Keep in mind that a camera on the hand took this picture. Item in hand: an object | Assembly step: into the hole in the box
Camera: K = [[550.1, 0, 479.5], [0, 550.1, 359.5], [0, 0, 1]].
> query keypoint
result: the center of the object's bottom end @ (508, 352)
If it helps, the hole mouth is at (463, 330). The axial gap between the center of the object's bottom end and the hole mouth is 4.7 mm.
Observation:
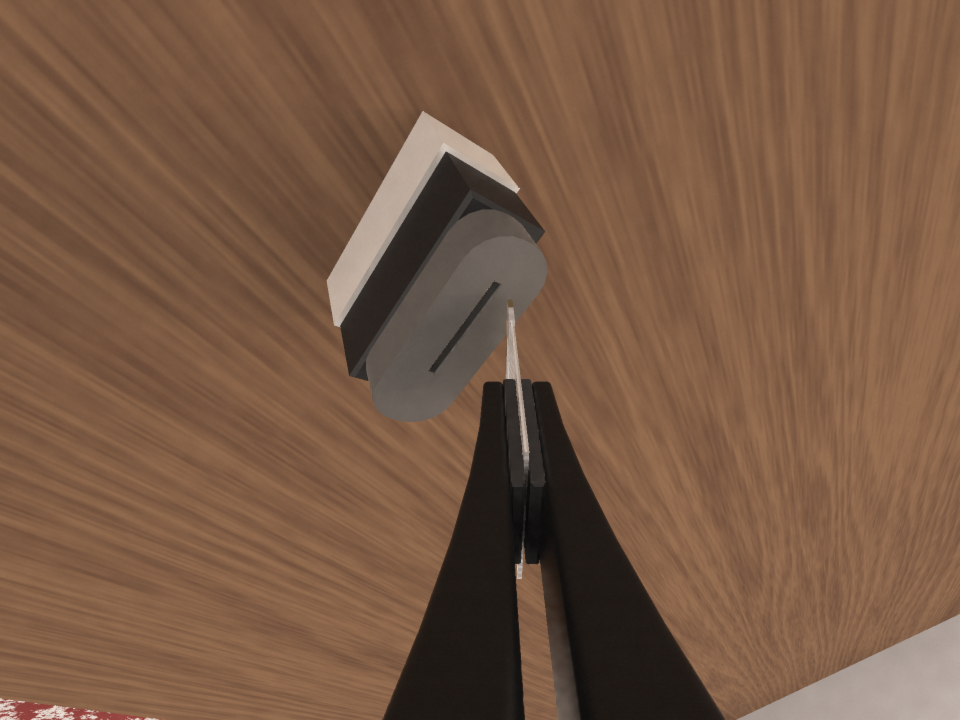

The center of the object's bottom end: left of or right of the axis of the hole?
Right
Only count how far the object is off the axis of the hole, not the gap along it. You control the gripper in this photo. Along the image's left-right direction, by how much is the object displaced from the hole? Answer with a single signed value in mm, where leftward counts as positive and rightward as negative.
-6.9 mm
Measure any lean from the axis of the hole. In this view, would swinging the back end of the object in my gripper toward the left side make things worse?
Yes
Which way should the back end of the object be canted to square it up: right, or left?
It should be canted right.
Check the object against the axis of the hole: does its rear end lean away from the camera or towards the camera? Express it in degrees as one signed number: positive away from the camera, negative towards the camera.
-17
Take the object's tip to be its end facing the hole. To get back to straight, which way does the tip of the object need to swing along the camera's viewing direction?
Toward the camera
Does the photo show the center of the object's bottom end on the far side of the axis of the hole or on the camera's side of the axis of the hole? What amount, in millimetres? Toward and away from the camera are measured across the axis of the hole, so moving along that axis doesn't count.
Far side, 7.6 mm
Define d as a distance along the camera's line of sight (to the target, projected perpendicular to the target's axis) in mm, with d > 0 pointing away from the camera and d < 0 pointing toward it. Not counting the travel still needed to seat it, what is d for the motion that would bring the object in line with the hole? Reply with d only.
-7.6
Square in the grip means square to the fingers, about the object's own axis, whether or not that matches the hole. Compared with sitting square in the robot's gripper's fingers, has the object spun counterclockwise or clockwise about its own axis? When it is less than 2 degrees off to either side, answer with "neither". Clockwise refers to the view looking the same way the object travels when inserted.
neither
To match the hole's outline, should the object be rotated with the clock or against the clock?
with
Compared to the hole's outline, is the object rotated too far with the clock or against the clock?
against
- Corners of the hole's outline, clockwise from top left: (494, 282), (500, 284), (434, 373), (428, 371)
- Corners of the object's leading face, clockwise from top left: (507, 299), (512, 299), (509, 400), (504, 400)
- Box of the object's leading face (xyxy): [504, 299, 512, 400]
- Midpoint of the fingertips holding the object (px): (515, 415)
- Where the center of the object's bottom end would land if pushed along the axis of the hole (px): (501, 339)
